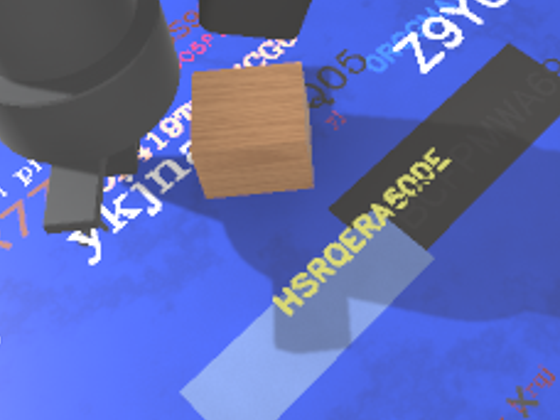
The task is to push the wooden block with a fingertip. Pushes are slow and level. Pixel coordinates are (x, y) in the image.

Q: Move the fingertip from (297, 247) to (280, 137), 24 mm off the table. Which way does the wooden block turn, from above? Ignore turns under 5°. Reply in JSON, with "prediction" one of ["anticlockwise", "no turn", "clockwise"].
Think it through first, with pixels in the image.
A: In the image, it goes mostly up.
The center of mass is at (253, 130). Projected to the push's height, it's at (251, 120).
The push's line passes right of the center of mass.
Pushing up, right of the center of mass, turns it counterclockwise.
Answer: {"prediction": "anticlockwise"}
